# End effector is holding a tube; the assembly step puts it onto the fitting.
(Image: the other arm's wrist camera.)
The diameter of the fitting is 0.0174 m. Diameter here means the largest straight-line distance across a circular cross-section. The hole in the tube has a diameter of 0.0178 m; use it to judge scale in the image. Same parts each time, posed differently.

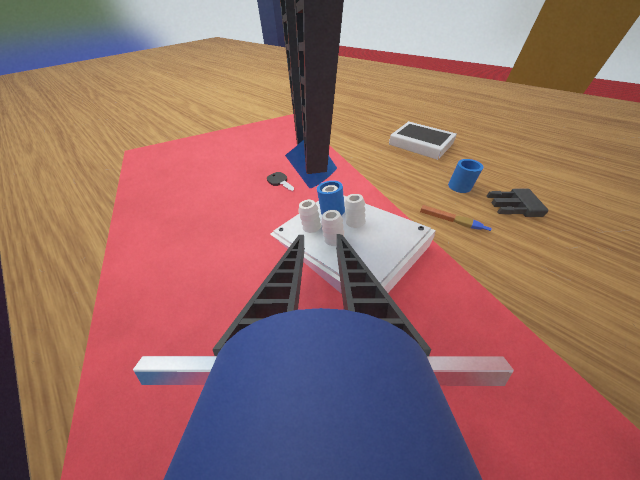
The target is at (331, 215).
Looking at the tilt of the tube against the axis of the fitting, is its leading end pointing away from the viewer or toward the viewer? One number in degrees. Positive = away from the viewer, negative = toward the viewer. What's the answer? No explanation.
-17

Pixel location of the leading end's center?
(323, 178)

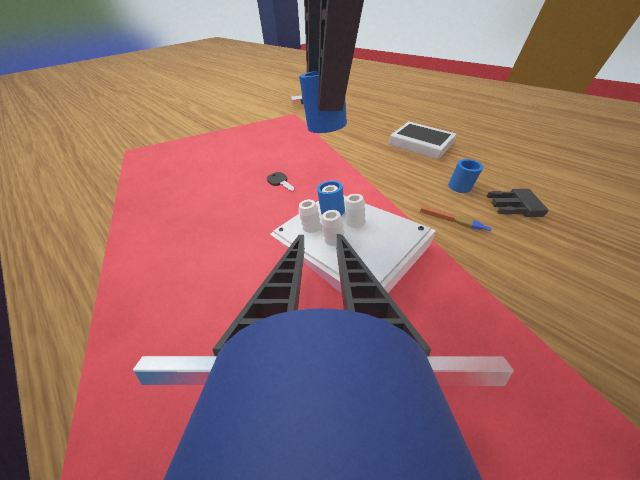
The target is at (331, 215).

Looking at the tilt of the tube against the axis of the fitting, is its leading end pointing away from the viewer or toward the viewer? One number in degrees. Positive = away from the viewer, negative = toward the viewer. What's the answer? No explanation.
0

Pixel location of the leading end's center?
(327, 126)

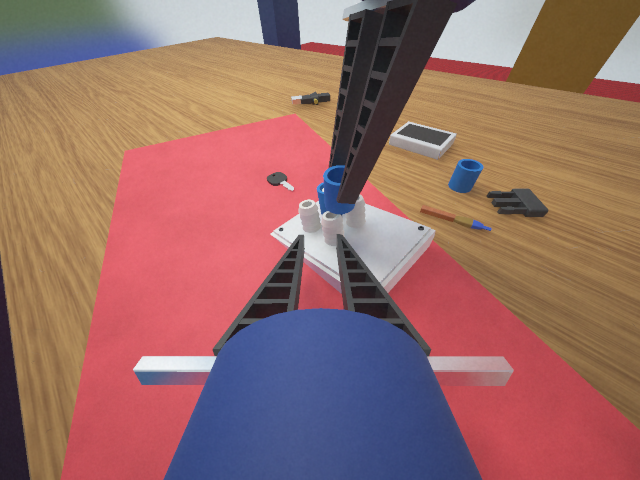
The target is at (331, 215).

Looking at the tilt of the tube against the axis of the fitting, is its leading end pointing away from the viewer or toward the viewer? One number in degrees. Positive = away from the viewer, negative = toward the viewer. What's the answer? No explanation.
9

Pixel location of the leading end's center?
(339, 204)

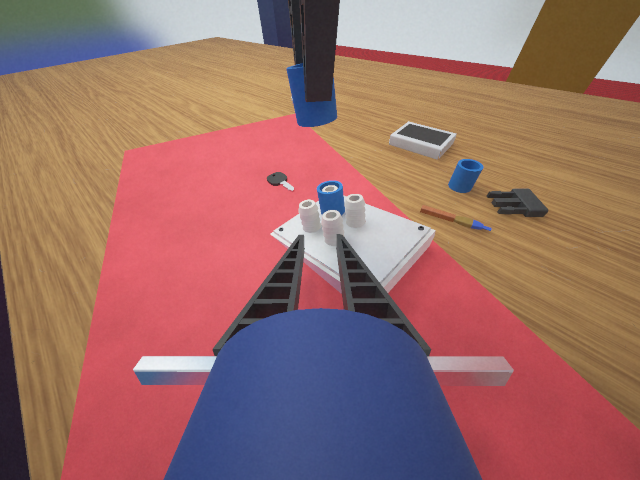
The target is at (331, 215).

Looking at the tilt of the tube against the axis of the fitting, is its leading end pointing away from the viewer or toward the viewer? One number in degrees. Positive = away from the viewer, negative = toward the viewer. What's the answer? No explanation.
0

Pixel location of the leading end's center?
(317, 120)
